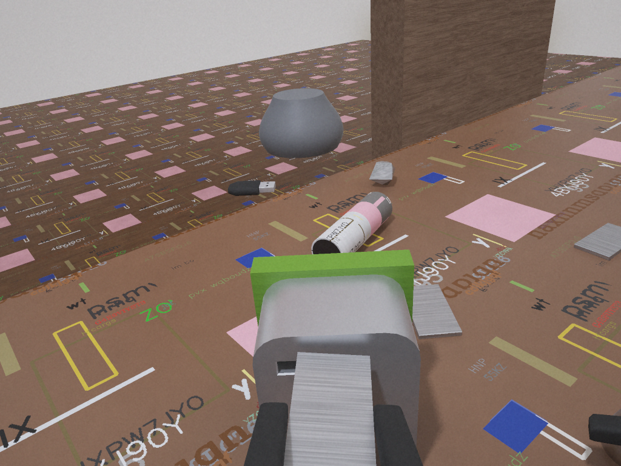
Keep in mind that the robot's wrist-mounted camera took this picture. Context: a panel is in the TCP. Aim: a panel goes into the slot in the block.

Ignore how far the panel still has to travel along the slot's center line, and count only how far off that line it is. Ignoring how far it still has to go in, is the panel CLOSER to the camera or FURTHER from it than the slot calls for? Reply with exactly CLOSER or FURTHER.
CLOSER
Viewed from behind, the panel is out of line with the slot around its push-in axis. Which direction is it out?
Clockwise
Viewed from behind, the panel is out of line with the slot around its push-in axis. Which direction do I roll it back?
Counterclockwise
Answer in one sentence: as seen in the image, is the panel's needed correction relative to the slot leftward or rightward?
Its needed correction is leftward.
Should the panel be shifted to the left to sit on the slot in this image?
Yes
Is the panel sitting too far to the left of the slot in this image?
No
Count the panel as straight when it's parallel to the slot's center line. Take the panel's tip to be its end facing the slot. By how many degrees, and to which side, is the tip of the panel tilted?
3° to the right
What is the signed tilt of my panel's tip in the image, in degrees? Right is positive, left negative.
3°
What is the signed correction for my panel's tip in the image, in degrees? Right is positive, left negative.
-3°
